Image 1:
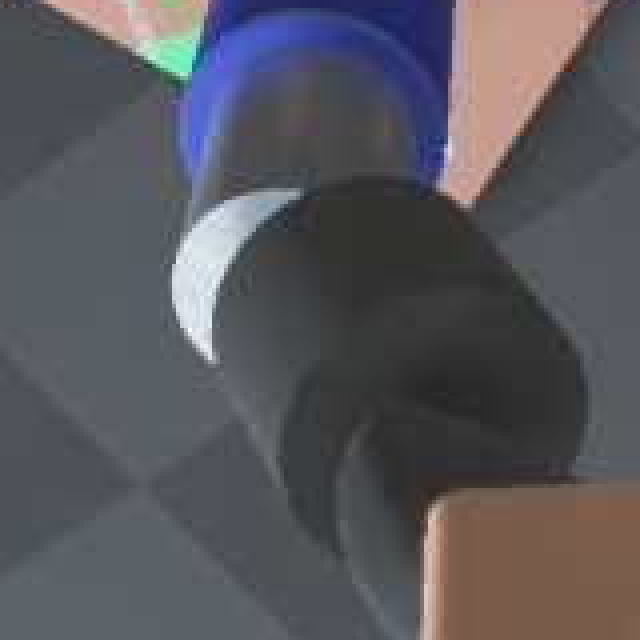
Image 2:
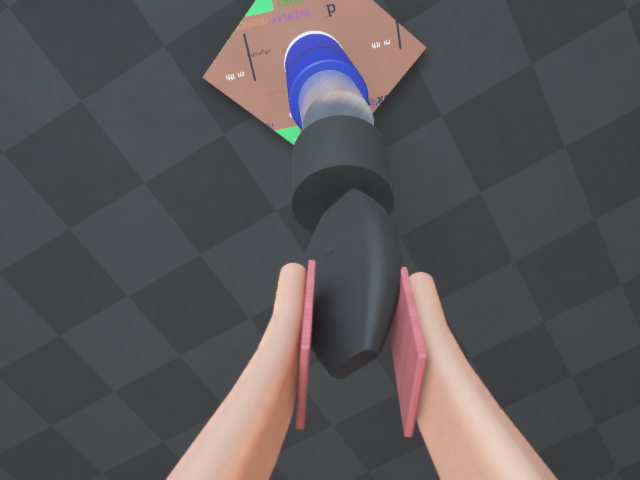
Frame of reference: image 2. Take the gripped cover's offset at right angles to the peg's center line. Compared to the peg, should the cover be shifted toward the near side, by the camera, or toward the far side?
Toward the near side, 5.6 mm.

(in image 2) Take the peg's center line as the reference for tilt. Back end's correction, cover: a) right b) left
a

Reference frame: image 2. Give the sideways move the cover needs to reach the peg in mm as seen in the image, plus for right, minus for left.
+2.1 mm

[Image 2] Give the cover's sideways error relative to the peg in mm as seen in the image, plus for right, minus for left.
-2.1 mm

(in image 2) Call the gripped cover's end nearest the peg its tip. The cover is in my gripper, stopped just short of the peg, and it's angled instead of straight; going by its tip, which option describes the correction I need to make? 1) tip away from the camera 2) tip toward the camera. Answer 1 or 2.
1
